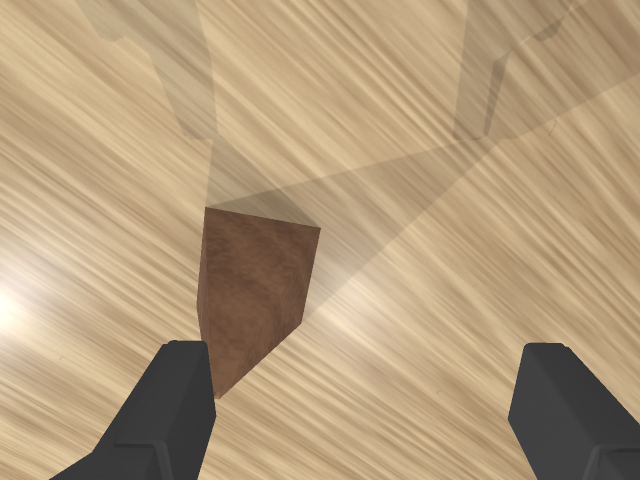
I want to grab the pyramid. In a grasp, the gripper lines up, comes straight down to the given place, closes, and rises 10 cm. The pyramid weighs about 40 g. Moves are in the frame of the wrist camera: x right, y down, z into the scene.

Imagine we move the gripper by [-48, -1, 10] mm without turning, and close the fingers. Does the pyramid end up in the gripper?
Yes

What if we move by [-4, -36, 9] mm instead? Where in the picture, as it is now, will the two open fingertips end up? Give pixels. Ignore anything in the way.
[207, 243] and [486, 244]

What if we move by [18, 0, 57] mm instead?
[294, 333] and [495, 335]

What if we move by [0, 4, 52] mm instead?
[246, 346] and [453, 347]

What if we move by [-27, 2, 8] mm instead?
[122, 379] and [404, 381]
